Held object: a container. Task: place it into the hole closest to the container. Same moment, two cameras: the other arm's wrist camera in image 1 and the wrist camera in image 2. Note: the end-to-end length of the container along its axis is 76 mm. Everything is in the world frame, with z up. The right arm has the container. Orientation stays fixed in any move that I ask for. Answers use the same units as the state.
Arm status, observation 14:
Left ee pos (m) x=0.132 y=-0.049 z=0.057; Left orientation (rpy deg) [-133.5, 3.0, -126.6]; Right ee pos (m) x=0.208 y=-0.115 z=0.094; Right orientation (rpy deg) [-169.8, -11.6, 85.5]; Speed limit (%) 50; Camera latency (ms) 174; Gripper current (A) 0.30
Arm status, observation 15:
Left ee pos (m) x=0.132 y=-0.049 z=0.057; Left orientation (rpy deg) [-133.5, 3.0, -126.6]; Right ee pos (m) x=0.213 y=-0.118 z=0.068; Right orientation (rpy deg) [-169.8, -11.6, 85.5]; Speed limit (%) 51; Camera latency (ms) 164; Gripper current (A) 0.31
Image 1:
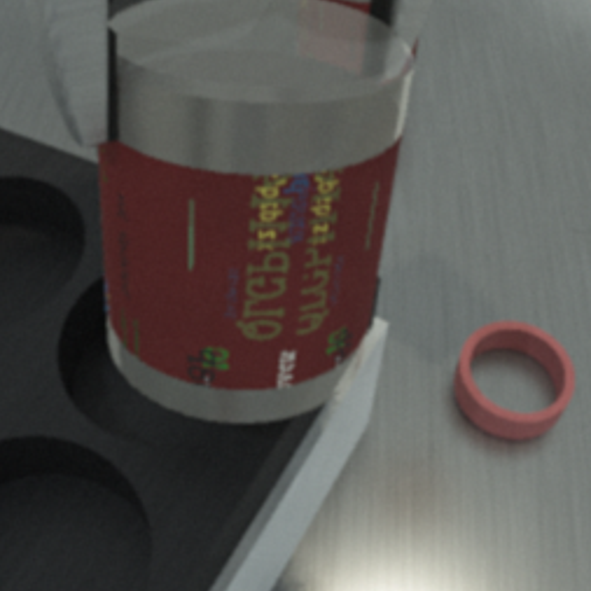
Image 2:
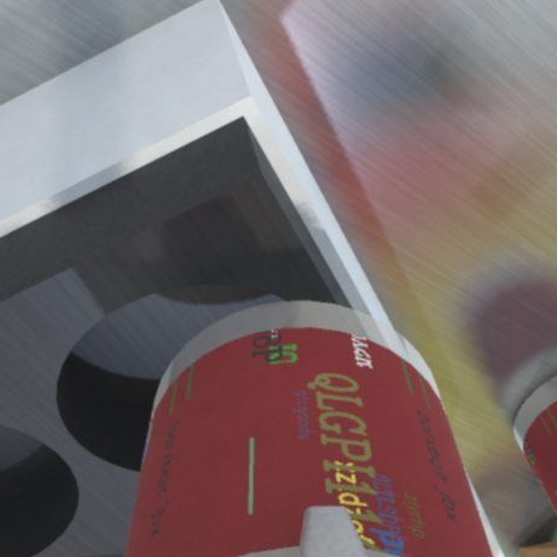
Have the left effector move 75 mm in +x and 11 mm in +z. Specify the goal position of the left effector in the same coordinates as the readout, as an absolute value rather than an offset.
x=0.207 y=-0.049 z=0.068
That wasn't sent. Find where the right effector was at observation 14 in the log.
x=0.208 y=-0.115 z=0.094
